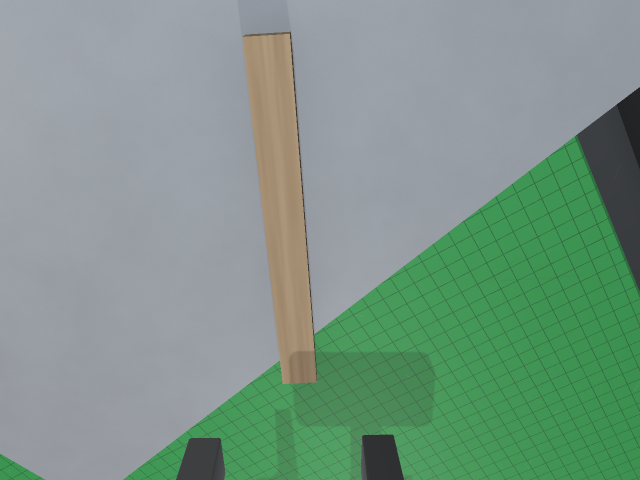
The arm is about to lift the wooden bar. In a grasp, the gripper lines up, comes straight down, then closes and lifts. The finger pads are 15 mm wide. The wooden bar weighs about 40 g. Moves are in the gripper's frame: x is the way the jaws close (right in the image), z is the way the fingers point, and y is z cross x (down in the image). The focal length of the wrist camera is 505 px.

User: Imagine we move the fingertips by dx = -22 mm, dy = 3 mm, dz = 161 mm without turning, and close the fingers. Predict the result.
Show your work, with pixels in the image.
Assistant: Open fingertips: (229, 229) and (299, 228)
Their height above the table: 4 mm
Way in: a finger hits the wooden bar at (299, 223).
Answer: A finger hits the wooden bar on the way in.

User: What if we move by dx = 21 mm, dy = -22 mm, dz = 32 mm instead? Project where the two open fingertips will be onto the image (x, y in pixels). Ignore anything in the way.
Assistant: (296, 327) and (419, 325)

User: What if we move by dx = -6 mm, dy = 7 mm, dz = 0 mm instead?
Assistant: (205, 472) and (340, 470)

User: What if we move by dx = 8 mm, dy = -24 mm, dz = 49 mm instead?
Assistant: (261, 295) and (373, 293)

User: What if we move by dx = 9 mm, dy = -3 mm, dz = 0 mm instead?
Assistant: (255, 448) and (394, 446)

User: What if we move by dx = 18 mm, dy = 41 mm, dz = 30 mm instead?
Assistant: (292, 465) and (398, 463)

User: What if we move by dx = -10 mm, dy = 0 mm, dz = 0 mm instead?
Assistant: (187, 457) and (325, 454)

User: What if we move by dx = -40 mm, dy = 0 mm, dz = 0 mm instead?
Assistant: (82, 459) and (221, 456)
